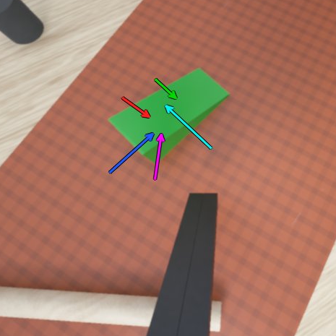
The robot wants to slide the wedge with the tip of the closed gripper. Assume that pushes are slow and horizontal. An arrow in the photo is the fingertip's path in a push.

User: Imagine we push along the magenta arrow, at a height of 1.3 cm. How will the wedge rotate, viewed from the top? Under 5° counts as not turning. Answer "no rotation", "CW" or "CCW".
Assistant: CW
